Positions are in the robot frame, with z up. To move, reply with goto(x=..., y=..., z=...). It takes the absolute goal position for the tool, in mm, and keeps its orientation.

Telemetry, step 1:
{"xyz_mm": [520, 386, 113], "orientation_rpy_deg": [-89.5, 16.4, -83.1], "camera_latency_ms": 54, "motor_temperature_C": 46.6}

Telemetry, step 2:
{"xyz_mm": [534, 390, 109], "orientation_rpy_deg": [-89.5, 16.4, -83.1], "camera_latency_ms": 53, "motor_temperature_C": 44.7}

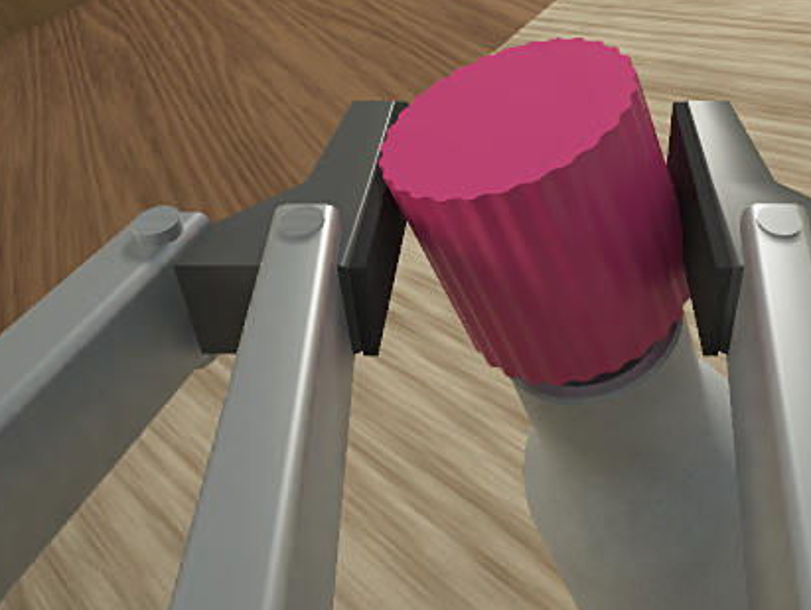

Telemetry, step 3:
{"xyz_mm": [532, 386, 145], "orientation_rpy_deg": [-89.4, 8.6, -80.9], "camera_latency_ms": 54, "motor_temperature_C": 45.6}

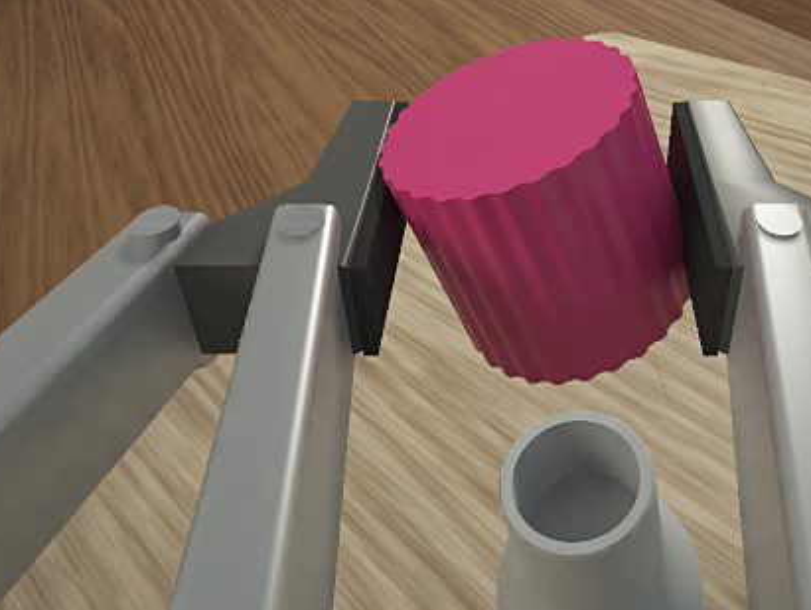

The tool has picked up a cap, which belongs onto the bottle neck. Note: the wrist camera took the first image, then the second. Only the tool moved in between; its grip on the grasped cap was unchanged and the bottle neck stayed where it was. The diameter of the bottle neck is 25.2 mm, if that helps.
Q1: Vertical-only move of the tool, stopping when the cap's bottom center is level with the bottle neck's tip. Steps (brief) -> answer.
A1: Now at [532, 386, 145]
Move by [0, 0, -39]
x: 532 + 0 = 532
y: 386 + 0 = 386
z: 145 - 39 = 106
Answer: goto(x=532, y=386, z=106)
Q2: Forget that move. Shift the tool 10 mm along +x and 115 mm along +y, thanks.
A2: goto(x=542, y=501, z=145)
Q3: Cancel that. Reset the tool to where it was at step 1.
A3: goto(x=520, y=386, z=113)
